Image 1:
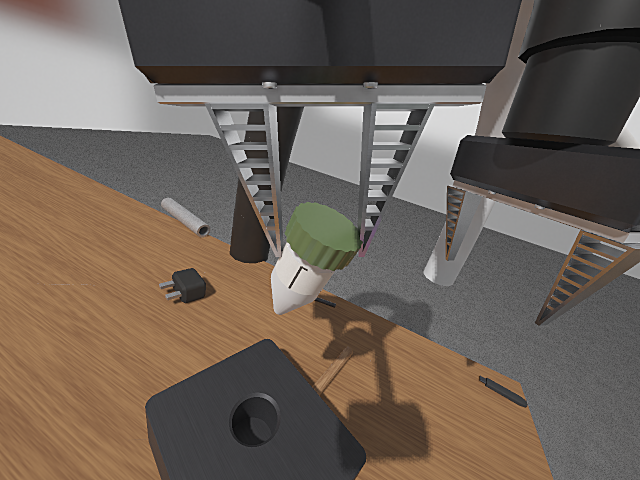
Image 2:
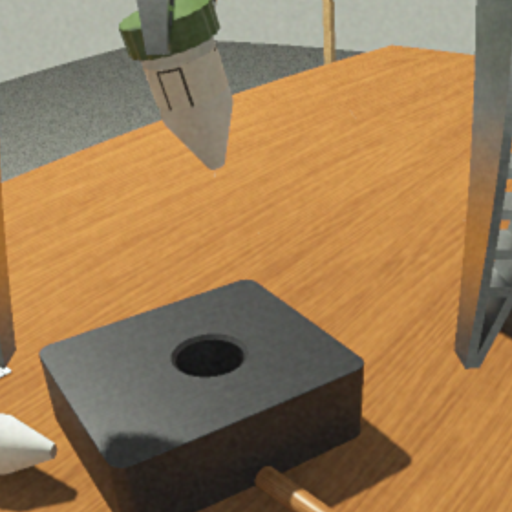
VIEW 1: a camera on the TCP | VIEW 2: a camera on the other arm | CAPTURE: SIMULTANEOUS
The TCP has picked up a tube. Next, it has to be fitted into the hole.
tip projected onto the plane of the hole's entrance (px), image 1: (259, 402)

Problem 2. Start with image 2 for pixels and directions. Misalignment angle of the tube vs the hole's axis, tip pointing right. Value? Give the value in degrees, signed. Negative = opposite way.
+12

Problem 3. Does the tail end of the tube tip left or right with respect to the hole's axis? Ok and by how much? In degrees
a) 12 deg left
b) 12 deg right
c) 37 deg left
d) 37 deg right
a
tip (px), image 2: (216, 165)
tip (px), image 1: (279, 309)
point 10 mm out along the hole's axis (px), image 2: (207, 335)
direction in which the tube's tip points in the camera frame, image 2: [0.27, 0.72, 0.64]
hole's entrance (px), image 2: (209, 354)
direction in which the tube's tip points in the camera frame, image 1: [-0.43, 0.73, 0.53]
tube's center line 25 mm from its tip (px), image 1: (295, 282)
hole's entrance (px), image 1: (255, 417)
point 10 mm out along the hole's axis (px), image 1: (257, 409)
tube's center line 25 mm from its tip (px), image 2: (197, 108)
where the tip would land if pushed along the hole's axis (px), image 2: (231, 356)

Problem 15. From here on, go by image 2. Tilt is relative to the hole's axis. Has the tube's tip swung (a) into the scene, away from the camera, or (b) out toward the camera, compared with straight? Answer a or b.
a

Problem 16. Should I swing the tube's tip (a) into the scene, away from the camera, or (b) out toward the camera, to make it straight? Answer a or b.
b

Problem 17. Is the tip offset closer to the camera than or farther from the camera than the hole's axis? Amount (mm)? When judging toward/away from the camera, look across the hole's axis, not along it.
3 mm closer

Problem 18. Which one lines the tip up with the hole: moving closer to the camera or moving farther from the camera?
farther

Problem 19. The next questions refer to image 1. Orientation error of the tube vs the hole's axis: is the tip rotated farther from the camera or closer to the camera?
farther
